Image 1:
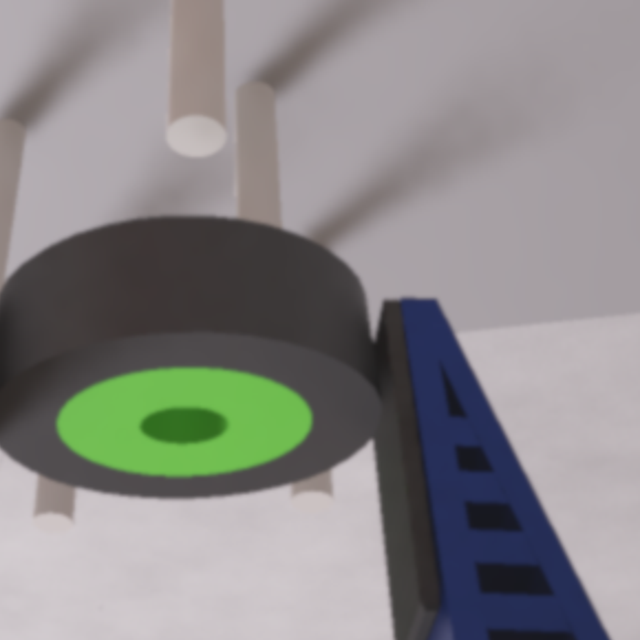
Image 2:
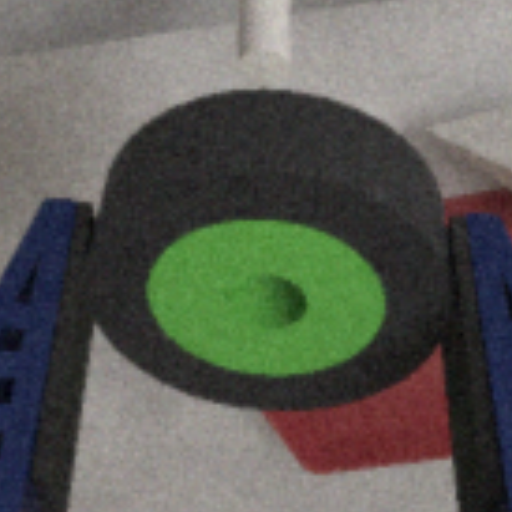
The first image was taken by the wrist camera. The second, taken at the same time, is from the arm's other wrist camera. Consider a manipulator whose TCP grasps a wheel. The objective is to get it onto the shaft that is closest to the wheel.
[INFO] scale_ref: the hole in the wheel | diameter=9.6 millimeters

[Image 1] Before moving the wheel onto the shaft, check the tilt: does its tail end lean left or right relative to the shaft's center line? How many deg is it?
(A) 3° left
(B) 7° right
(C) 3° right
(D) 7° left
C

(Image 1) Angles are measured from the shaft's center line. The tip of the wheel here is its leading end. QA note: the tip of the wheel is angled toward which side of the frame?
Left

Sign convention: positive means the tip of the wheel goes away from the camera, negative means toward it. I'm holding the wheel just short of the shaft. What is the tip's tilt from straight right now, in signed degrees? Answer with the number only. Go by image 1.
-7

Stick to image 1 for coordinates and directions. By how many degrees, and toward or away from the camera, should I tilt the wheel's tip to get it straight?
7 degrees, away from the camera.

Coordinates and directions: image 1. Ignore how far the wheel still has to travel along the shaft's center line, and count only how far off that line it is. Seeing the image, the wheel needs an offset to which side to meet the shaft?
The right

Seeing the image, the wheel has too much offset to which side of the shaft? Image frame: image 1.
The left

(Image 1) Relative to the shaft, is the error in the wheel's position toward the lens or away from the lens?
Away from the lens

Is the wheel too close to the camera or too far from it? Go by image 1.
Too far

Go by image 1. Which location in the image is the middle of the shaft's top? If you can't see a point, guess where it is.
(196, 136)

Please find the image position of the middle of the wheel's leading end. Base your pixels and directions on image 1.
(180, 311)

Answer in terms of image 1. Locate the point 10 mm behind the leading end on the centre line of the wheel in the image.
(183, 394)

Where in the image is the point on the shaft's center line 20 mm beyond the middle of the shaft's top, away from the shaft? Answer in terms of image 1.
(194, 262)

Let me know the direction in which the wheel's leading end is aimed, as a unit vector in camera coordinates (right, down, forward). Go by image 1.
[-0.01, -0.76, 0.65]

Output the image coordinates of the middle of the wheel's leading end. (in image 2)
(272, 213)

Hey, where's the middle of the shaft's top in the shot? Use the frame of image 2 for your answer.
(263, 69)

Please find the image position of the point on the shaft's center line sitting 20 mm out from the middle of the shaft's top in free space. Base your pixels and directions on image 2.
(260, 183)

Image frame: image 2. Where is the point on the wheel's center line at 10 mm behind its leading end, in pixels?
(267, 277)

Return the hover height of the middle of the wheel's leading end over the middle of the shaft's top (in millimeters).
25.7

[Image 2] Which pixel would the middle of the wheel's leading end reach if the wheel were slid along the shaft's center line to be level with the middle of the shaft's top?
(274, 61)

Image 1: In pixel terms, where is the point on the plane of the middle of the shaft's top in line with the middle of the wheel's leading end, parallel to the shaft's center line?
(183, 144)

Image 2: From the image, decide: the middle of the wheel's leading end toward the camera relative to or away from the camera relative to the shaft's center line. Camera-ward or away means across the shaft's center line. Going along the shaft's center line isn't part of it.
Toward

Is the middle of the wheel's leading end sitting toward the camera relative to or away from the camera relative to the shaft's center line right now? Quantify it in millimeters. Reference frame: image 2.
1.6 mm toward
